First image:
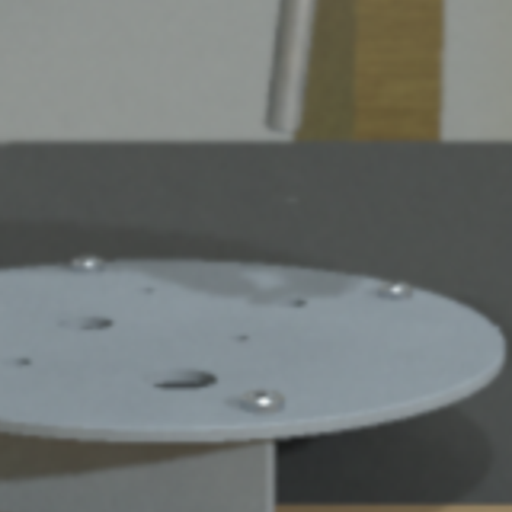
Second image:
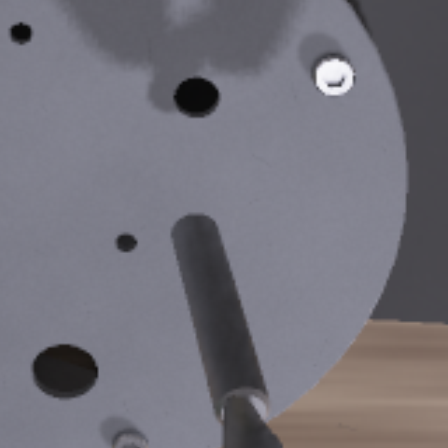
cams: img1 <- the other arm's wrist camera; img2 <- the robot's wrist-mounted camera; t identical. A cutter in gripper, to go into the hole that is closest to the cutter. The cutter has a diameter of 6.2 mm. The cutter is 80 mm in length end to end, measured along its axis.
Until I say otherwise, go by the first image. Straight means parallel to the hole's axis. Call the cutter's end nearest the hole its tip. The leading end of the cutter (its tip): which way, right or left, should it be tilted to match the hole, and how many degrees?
Right, 6°

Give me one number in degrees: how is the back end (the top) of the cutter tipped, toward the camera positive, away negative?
+5°

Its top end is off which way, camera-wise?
Toward the camera.

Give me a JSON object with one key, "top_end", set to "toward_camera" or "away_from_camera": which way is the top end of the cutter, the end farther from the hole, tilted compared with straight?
{"top_end": "toward_camera"}

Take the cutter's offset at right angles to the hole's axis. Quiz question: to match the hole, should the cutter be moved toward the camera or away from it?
Away from it

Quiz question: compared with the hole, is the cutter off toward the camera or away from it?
Toward it

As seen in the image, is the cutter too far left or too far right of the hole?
Too far left

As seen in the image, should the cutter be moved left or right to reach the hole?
Right

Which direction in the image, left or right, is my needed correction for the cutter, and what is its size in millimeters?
Right, 1.6 mm
